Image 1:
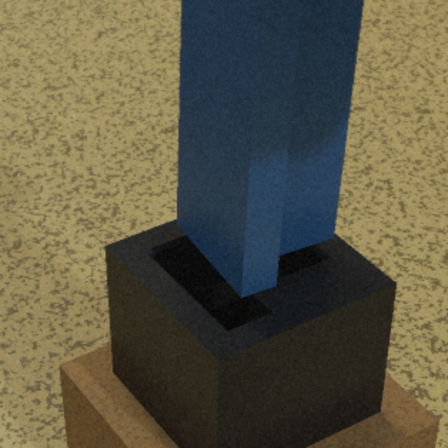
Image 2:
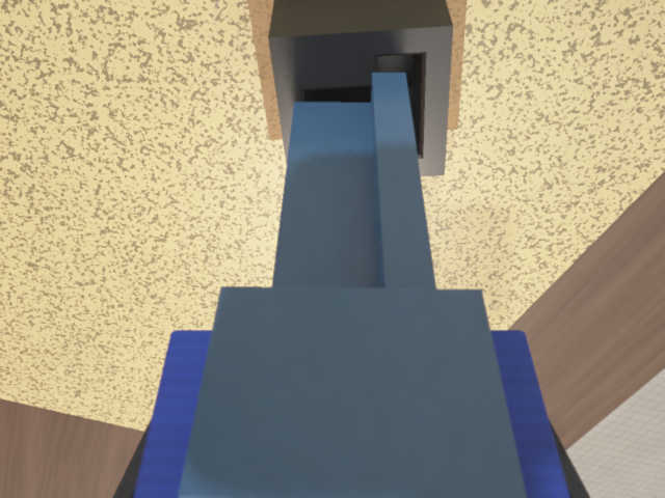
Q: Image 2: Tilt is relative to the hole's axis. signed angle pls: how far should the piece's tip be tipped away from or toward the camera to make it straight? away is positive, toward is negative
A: -2.0°

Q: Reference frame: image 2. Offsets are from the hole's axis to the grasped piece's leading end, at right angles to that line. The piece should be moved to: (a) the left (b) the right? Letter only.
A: b

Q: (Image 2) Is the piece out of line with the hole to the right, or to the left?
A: left

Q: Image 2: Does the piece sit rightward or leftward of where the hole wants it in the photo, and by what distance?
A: Leftward, 3 mm

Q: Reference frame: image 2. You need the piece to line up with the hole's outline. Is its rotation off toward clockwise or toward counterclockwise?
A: It's off toward clockwise.

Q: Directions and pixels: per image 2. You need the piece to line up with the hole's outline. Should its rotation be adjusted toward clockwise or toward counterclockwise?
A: It should be adjusted toward counterclockwise.
